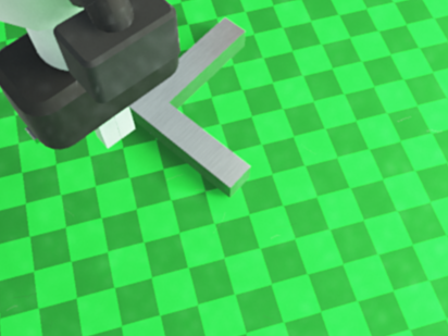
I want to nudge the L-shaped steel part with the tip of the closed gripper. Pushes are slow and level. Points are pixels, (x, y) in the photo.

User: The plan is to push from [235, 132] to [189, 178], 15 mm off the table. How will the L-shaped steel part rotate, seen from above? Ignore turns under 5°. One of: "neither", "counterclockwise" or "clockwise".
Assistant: clockwise
